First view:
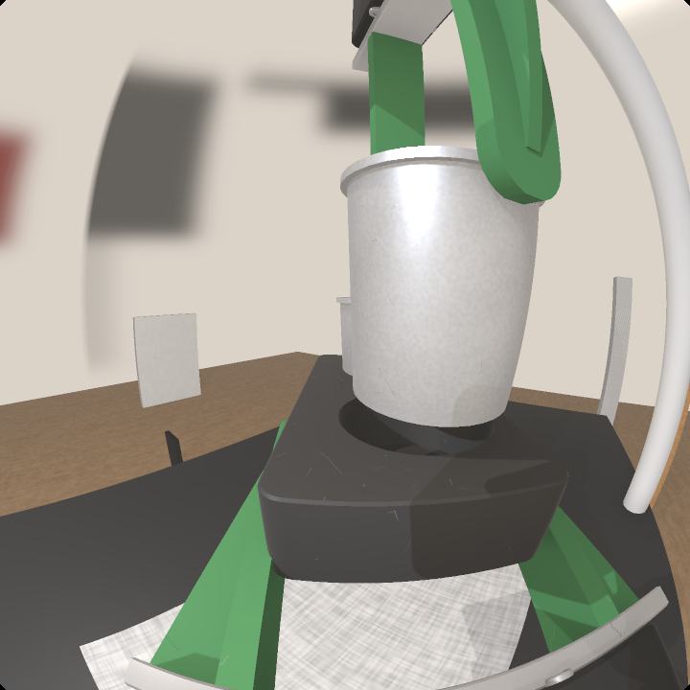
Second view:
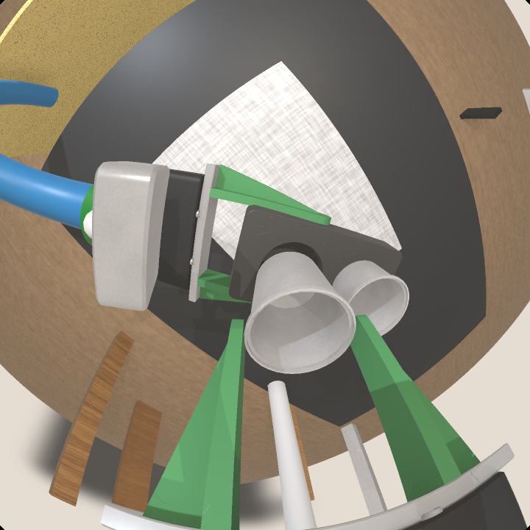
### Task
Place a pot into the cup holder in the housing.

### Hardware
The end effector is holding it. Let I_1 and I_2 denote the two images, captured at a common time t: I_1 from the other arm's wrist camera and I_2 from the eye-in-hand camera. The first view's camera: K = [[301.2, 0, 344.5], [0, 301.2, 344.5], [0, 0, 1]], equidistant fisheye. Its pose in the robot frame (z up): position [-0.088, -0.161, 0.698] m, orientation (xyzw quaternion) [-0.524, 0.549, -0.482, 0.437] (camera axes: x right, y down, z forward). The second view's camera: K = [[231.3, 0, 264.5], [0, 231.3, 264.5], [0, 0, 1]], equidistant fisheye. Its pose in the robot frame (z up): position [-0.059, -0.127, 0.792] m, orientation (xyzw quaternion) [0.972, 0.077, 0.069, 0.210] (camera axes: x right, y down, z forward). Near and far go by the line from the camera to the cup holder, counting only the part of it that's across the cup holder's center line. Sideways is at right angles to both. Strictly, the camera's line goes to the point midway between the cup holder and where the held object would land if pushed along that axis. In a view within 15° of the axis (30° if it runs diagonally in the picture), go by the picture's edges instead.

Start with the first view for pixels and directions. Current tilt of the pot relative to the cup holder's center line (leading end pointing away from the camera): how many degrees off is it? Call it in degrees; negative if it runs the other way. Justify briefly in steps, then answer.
If it were straight, the pot would be seen about 73° from end-on
It's seen about 70° from end-on
Its tail end leans 73 - 70 = 3° nearer to the camera, so its leading end points further from the camera
Answer: 3
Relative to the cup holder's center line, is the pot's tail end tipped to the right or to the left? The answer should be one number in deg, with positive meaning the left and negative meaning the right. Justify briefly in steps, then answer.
Leading end at (430, 390)
30 mm back along its center line: (441, 264)
If it were straight, that would be at (438, 264)
The difference has a component of 3.1 px to the right
At about 4.32 px/mm, that's 3.1 / 4.32 = 0.7 mm
Its tail end leans asin(0.7 / 30) = 1° that way, so its leading end points to the left
Answer: -1
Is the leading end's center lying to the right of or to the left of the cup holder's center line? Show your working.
Leading end at (430, 390), cup holder at (416, 416)
Gap along the axis ≈ 7.9 mm
Pushed straight in, it lands at (427, 420)
Its miss has a component of 10.8 px to the right
Scale that way ≈ 3.89 px/mm
Offset = 10.8 / 3.89 = 2.8 mm
Answer: right
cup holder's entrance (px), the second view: (291, 273)
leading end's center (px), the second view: (288, 282)
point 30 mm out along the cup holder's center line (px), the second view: (302, 300)
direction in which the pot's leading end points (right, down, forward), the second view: [-0.03, -0.41, 0.91]
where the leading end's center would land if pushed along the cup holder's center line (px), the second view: (286, 275)
